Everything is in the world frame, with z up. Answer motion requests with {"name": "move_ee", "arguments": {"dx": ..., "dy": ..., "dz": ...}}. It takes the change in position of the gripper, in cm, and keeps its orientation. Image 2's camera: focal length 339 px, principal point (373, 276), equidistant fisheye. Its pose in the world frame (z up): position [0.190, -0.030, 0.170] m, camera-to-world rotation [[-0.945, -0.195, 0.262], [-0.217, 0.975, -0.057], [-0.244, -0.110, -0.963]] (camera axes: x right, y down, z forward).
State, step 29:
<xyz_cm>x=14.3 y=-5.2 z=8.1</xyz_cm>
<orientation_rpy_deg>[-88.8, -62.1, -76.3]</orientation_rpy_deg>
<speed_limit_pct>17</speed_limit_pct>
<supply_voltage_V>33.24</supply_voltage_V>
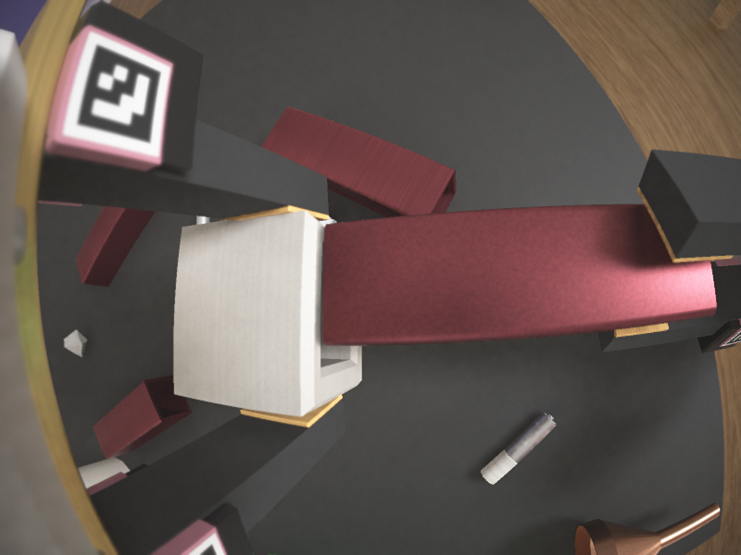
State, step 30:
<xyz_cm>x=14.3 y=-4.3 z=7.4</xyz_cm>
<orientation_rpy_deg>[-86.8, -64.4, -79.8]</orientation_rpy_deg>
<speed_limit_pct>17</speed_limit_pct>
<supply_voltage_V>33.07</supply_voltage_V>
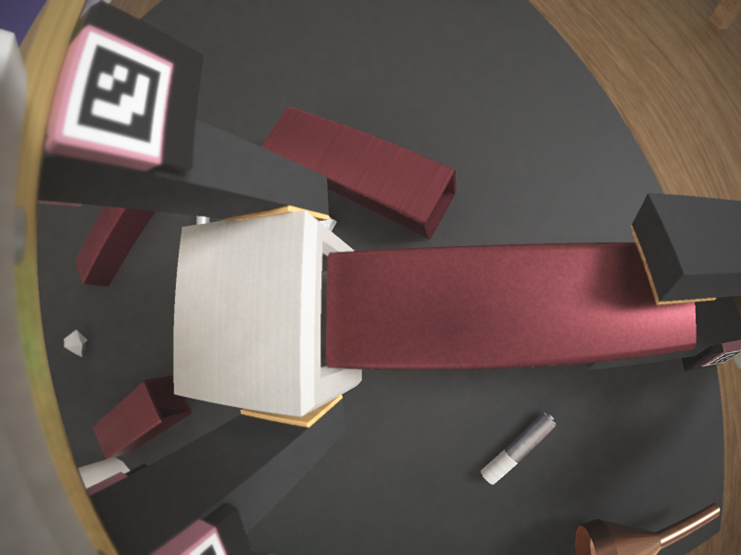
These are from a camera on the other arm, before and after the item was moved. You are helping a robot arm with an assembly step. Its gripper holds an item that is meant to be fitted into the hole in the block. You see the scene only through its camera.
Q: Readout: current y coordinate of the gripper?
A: -4.3 cm
